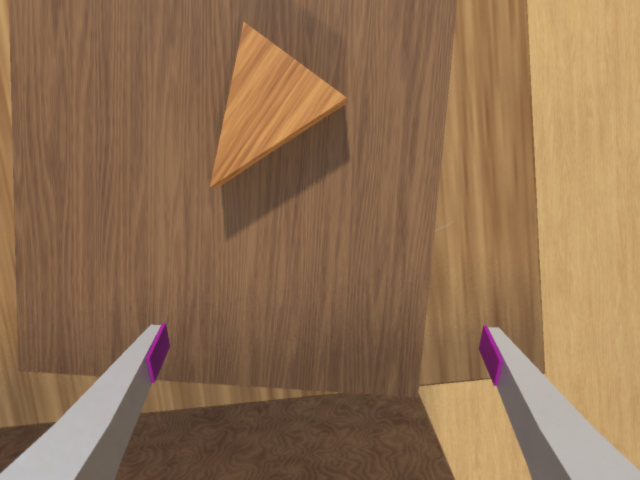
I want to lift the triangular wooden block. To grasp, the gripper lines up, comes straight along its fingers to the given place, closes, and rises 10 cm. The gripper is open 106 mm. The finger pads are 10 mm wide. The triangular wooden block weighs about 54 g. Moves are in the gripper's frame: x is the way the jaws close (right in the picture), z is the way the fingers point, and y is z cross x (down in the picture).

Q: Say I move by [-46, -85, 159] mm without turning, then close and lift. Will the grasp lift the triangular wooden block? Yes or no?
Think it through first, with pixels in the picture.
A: Open fingertips: [145, 25] and [338, 25]
Their height above the table: 34 mm
Way in: clear.
Between the pads: nothing. They close 3 mm short of it.
Answer: No

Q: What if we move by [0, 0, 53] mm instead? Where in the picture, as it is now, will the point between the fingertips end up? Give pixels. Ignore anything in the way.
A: [324, 256]

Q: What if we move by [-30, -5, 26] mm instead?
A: [246, 281]

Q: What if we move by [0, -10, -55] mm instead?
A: [323, 457]
